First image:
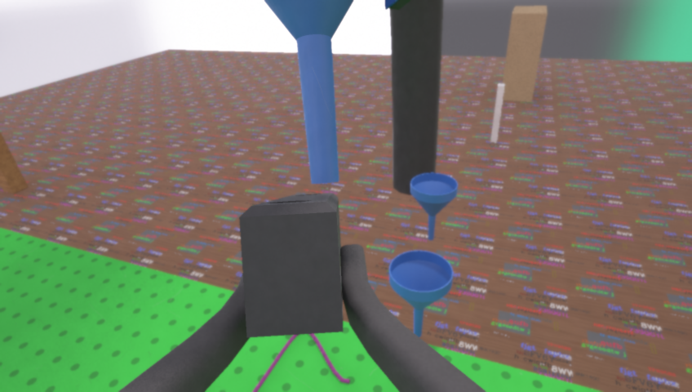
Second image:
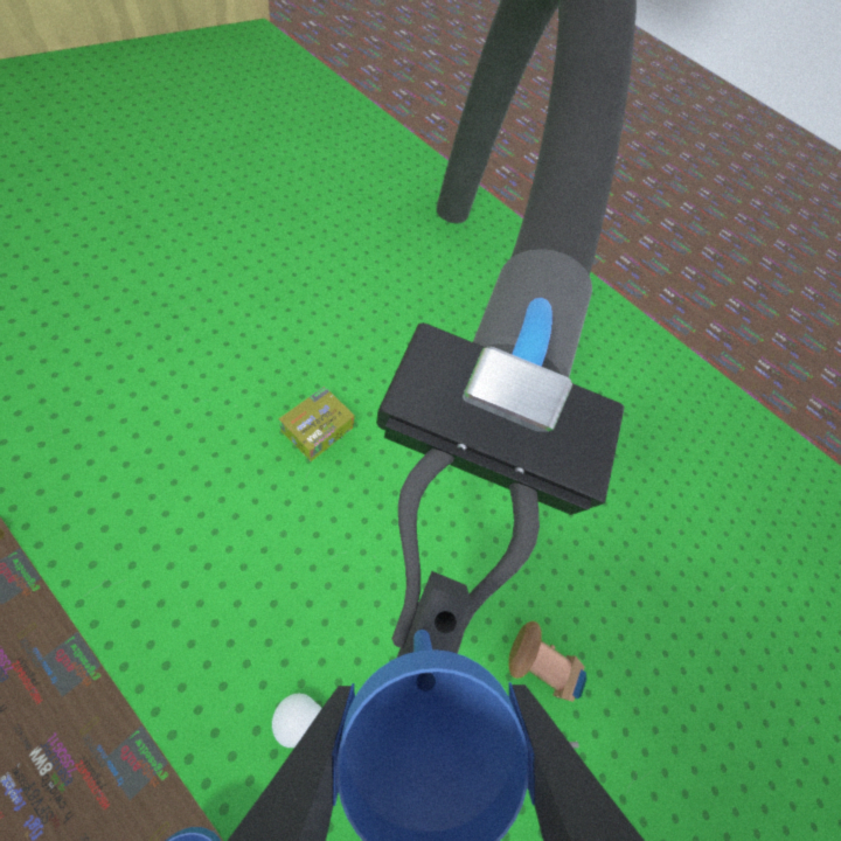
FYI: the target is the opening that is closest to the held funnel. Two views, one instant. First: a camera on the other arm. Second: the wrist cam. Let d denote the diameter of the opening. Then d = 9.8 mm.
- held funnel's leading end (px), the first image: x=325, y=182
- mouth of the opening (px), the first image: x=289, y=201
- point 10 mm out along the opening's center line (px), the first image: x=286, y=156
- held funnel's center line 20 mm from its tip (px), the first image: x=318, y=99
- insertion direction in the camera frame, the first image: [0.06, 1.00, 0.03]
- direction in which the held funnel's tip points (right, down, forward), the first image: [0.08, 0.99, 0.08]
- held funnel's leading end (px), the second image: x=421, y=637
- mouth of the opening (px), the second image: x=445, y=622
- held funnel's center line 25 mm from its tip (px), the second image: x=424, y=668
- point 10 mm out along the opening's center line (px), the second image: x=447, y=633
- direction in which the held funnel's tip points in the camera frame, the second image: [-0.04, 0.06, 1.00]
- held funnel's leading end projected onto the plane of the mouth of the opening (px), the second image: x=421, y=633
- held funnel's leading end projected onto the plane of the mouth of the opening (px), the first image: x=326, y=198
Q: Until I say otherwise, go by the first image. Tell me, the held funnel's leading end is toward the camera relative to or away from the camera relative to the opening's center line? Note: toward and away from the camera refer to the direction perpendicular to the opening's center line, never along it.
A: away
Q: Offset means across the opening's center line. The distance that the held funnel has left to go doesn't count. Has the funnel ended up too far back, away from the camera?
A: Yes
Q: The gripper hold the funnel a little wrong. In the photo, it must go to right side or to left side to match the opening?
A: Left side
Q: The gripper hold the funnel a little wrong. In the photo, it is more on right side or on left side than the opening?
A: Right side
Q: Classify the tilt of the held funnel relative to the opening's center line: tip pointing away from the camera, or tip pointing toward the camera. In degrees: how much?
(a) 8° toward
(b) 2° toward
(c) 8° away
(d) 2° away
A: d
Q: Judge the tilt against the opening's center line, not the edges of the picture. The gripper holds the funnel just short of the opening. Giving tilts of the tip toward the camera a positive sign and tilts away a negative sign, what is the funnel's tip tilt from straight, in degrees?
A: -2°
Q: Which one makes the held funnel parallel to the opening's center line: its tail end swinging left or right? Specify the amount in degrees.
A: 1° right
